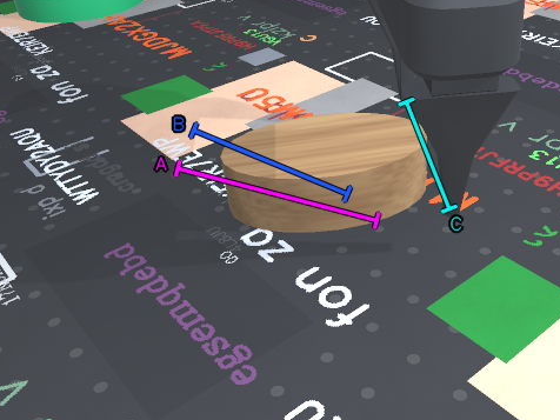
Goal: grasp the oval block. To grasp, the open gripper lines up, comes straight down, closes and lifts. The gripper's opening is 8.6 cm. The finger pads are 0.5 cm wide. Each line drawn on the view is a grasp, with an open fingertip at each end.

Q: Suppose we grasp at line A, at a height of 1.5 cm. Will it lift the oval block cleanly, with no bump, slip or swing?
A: No.
